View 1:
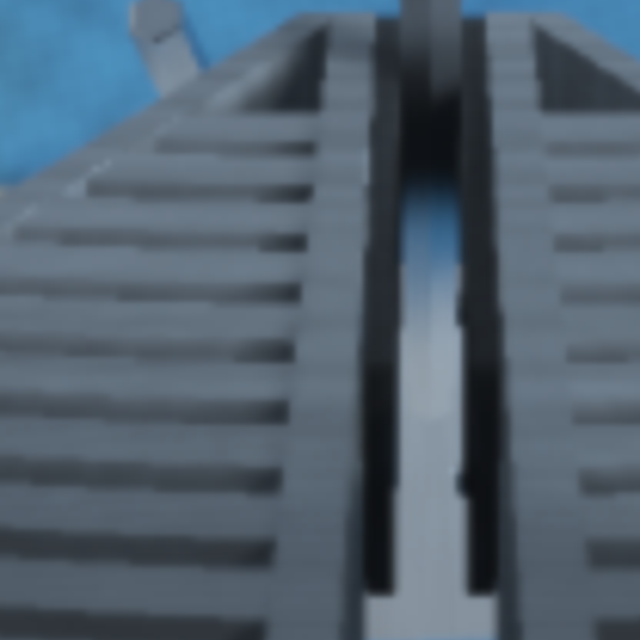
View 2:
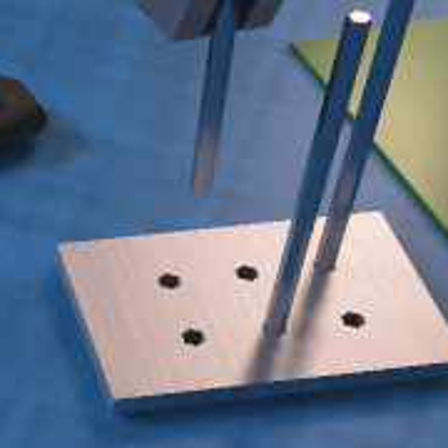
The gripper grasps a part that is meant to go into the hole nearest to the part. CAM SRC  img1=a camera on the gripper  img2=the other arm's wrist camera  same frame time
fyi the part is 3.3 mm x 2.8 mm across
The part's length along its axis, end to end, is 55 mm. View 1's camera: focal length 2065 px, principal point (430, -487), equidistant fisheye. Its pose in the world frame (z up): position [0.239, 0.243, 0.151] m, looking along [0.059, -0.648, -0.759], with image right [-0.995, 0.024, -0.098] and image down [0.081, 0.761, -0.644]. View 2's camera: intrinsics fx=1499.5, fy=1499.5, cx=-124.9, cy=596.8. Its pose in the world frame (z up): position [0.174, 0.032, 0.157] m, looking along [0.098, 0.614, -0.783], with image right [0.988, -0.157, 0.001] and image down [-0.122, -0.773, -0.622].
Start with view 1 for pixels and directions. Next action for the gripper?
Swing the part's top 6 degrees left and 7 degrees down in the image, pivoting on its tip. Shift the part 1.6 mm right and 1.0 mm down in the image. Then slide it straight in.
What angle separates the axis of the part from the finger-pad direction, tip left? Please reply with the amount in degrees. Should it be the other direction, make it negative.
0
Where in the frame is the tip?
(430, 399)
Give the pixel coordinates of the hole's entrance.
(478, 478)
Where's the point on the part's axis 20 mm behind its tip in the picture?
(430, 262)
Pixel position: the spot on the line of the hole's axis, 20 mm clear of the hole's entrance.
(453, 406)
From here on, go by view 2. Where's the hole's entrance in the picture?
(169, 281)
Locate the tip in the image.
(200, 187)
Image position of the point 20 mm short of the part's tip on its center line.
(216, 77)
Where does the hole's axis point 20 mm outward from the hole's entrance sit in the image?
(190, 173)
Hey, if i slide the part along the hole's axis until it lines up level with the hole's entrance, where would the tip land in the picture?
(181, 284)
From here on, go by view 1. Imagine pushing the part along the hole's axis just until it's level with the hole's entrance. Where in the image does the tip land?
(455, 465)
